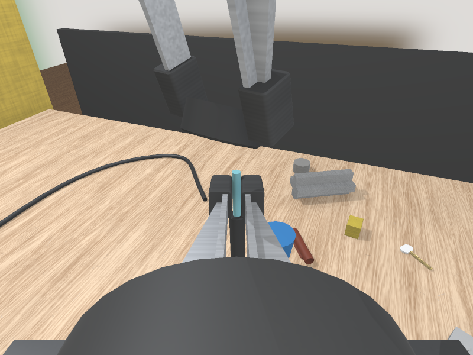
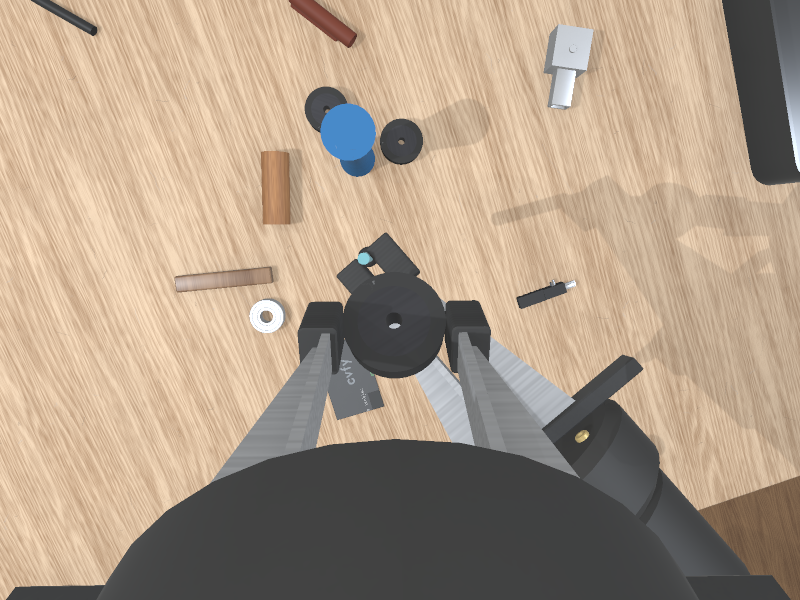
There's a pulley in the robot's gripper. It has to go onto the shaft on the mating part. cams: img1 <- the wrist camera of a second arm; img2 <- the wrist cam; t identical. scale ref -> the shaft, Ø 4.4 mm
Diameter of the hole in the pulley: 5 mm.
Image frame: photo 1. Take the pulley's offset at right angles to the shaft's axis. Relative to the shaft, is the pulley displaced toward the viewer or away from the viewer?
Toward the viewer

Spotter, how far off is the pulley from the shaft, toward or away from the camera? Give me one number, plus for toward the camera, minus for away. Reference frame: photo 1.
+24.4 mm

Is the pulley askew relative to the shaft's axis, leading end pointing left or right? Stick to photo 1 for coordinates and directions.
Left

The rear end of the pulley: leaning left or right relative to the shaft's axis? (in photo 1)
Right

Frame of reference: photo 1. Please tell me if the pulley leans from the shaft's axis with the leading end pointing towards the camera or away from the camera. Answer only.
Towards

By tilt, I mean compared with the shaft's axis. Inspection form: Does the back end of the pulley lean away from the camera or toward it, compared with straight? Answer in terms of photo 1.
The back end leans 19.4° away from the camera.

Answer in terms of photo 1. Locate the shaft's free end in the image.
[236, 171]

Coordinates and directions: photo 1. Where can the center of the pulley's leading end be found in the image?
[220, 138]

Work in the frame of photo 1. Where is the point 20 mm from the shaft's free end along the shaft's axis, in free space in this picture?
[235, 134]

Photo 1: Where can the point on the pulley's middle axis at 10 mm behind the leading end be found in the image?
[226, 112]

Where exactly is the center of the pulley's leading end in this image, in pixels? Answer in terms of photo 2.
[395, 330]

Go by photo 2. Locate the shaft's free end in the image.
[363, 258]

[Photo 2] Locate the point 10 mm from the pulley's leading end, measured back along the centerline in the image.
[394, 322]

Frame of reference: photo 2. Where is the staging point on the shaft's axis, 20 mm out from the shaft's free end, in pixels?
[359, 260]

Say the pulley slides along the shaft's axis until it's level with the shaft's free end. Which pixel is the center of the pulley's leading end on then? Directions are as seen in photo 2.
[396, 318]

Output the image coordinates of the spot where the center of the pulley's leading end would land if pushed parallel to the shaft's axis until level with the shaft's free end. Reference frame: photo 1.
[223, 200]

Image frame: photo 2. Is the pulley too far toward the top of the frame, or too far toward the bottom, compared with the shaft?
Too far toward the bottom

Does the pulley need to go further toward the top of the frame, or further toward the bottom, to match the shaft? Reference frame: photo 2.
Further toward the top

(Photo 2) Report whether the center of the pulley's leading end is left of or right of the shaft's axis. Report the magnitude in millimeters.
12.1 mm right

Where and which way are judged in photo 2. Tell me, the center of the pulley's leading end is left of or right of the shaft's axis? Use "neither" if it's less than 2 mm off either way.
Right
